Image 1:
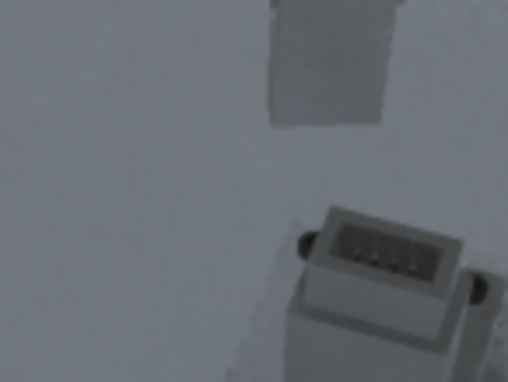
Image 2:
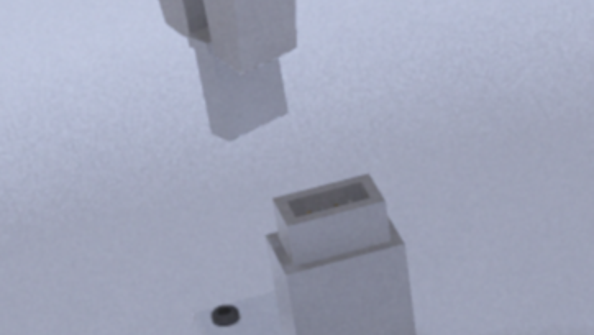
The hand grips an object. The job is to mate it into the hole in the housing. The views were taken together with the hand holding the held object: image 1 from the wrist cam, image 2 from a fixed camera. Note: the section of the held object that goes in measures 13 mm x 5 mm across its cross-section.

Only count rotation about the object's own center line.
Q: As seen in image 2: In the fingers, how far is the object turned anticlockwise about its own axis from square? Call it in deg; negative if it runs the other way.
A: +4
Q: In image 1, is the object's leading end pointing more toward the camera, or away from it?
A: away
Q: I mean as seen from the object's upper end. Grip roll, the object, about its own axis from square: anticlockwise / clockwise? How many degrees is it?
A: anticlockwise, 4°
